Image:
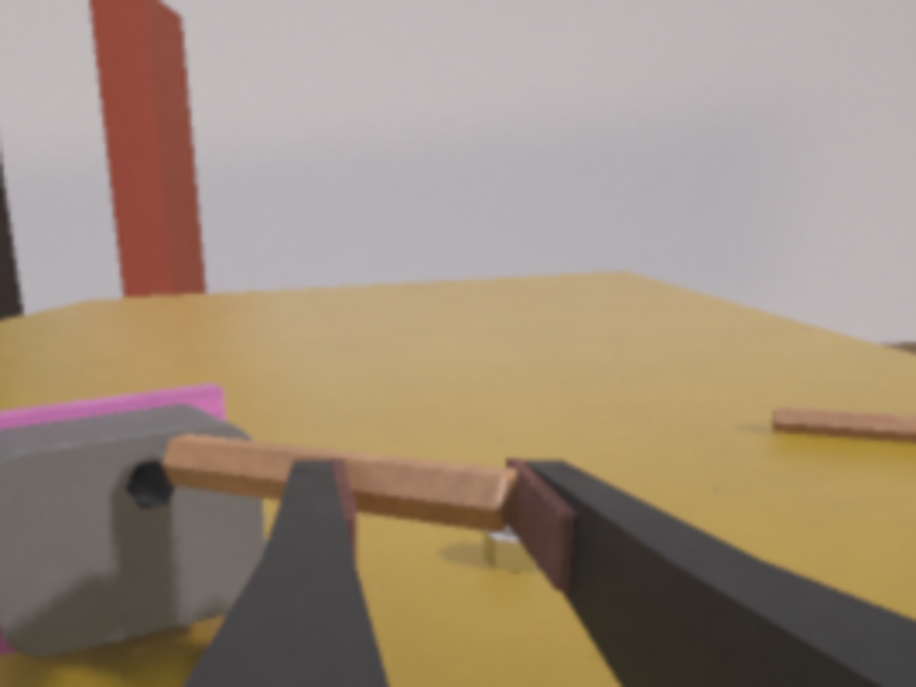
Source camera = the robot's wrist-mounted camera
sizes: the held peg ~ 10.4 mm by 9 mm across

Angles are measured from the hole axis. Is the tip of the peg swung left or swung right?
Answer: It's swung left.
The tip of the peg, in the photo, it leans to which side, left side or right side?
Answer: left
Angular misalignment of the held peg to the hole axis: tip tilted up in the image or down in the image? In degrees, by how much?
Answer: down, 1 deg
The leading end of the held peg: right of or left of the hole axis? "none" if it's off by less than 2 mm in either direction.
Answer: right
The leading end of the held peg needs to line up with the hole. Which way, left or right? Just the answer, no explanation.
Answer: left
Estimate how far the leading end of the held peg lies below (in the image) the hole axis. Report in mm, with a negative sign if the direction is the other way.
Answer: -6.7
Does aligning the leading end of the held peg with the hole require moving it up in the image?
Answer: no
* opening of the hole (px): (152, 484)
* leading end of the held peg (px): (178, 459)
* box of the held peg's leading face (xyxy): [163, 437, 192, 481]
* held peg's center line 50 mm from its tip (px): (415, 489)
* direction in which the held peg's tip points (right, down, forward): [-0.84, -0.12, 0.54]
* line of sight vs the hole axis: 20 deg
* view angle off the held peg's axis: 50 deg
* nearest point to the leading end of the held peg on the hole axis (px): (164, 494)
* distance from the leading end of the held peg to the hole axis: 7.3 mm
